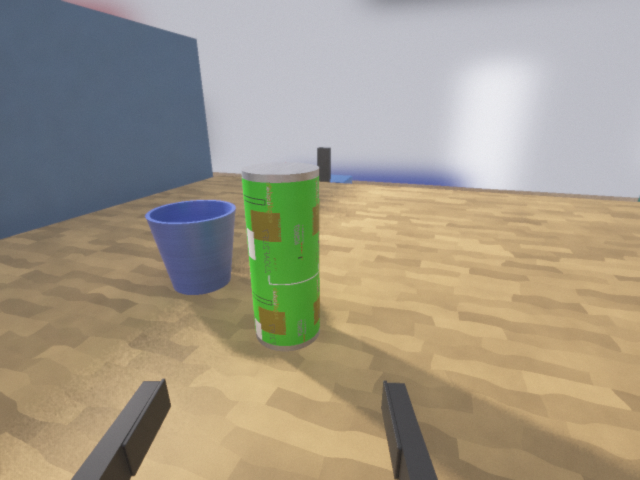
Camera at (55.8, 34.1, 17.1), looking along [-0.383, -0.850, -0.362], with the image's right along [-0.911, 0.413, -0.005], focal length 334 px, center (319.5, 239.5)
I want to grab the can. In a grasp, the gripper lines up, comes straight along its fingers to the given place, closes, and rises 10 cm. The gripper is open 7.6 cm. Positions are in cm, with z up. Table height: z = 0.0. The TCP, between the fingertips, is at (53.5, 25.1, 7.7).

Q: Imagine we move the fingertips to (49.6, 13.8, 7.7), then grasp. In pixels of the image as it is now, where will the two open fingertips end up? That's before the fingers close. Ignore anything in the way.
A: (226, 257) and (336, 257)

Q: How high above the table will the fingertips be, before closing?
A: 7.7 cm

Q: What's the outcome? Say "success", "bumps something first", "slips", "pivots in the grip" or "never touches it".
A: slips

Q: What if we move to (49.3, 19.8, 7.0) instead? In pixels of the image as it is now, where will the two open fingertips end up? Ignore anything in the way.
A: (251, 308) and (390, 309)

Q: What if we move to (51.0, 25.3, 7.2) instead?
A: (241, 385) and (438, 386)
